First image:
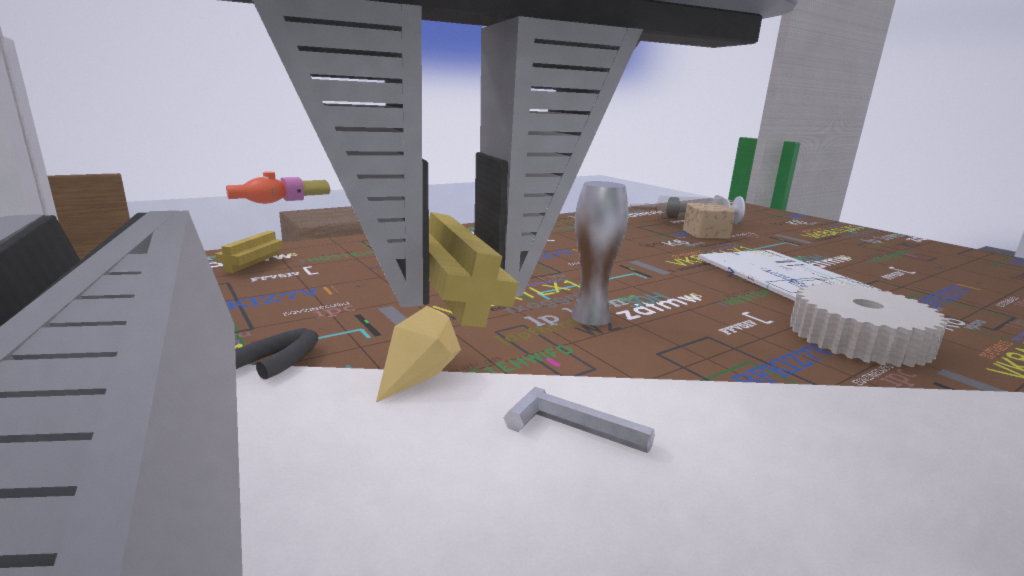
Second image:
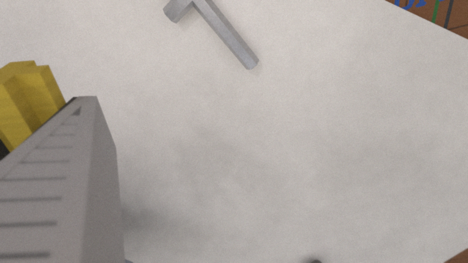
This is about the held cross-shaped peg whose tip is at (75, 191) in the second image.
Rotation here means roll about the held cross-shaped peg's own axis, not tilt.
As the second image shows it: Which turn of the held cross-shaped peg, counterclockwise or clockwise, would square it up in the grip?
clockwise

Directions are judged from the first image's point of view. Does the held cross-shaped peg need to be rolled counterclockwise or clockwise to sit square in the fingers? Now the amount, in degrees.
counterclockwise, 11.7°

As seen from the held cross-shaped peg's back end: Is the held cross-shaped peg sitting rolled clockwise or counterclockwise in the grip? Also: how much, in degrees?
counterclockwise, 11.7°

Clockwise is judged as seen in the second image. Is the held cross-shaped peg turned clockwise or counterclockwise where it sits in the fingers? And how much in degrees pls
counterclockwise, 11.7°
